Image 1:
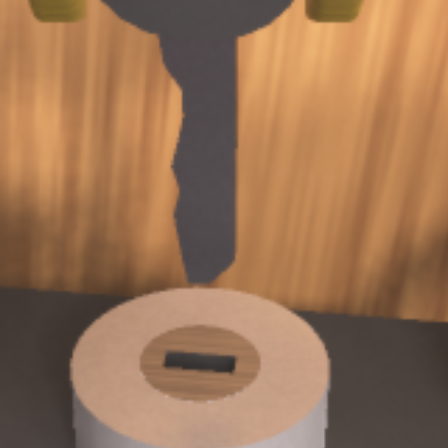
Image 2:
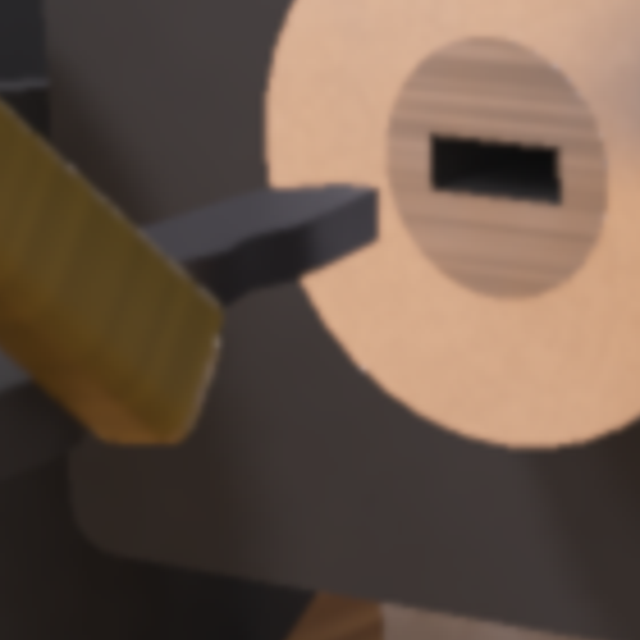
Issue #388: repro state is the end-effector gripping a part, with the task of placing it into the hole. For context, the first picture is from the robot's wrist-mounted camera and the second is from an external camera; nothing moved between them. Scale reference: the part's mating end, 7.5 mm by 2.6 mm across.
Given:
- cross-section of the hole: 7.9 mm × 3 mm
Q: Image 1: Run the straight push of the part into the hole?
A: Yes. It's lined up and straight, so push it straight in.
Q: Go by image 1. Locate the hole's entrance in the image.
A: [200, 362]
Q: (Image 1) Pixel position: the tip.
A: [199, 277]
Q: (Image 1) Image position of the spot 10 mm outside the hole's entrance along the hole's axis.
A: [200, 288]
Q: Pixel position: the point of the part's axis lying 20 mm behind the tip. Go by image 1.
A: [197, 109]
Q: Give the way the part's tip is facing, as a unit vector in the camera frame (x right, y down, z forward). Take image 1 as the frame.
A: [0.01, 0.84, 0.54]
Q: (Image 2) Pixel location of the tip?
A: [360, 211]
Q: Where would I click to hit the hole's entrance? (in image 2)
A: [495, 168]
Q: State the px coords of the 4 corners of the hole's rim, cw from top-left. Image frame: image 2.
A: [429, 132], [560, 146], [562, 205], [431, 190]
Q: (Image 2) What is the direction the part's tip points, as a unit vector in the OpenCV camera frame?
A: [0.54, -0.20, 0.82]
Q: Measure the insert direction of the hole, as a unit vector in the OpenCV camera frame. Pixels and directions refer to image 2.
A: [0.55, -0.20, 0.81]
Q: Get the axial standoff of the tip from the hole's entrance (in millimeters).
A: 11.7
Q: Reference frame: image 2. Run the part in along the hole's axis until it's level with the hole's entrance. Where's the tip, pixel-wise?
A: [495, 165]
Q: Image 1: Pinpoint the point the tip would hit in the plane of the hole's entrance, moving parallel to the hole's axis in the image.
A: [199, 363]
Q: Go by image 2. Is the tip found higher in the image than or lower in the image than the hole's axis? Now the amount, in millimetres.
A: 0.2 mm higher
